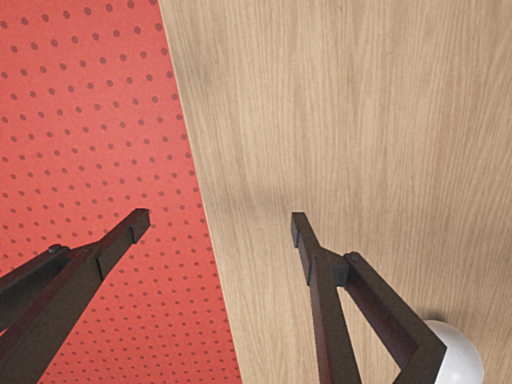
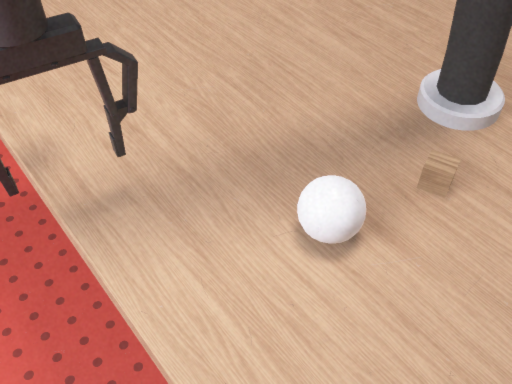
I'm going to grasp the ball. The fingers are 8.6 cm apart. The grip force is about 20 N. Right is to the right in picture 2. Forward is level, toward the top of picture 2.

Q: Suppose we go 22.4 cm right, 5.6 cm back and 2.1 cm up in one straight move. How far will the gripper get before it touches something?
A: All the way
